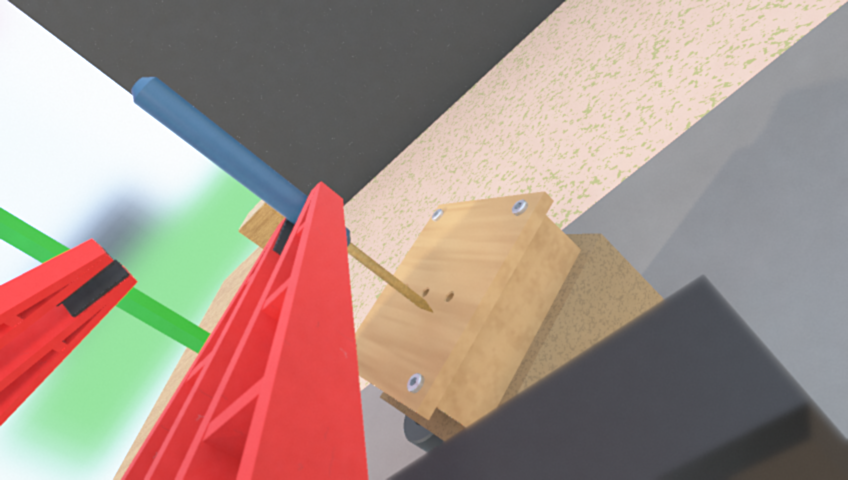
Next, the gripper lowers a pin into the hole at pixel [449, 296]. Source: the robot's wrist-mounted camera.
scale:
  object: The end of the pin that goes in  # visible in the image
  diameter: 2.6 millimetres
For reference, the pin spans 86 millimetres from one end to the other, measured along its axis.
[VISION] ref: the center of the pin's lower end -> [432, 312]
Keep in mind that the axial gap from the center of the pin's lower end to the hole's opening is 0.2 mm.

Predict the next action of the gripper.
Shift the pin 5.9 mm toward the top of the picture and 1.6 mm to the near side. Then slide it straight in.
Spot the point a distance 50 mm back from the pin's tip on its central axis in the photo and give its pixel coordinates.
[280, 194]
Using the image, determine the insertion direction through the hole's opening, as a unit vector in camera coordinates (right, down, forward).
[0.71, 0.59, 0.38]
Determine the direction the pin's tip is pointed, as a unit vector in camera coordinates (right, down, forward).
[0.71, 0.59, 0.38]
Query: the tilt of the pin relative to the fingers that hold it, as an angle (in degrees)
90°
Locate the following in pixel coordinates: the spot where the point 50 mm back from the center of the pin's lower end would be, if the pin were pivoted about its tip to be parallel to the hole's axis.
[280, 194]
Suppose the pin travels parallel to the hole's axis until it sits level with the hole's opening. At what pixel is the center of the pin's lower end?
[433, 312]
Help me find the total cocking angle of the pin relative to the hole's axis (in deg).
0°
